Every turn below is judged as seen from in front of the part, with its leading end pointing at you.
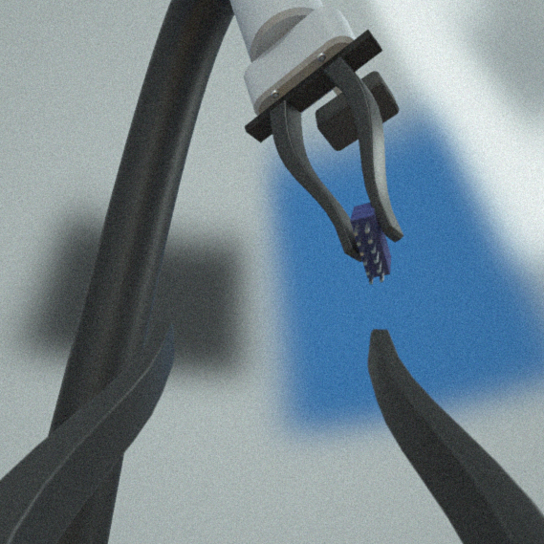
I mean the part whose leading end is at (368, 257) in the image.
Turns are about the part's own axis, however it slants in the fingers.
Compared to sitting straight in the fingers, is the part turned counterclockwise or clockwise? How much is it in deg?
18° clockwise
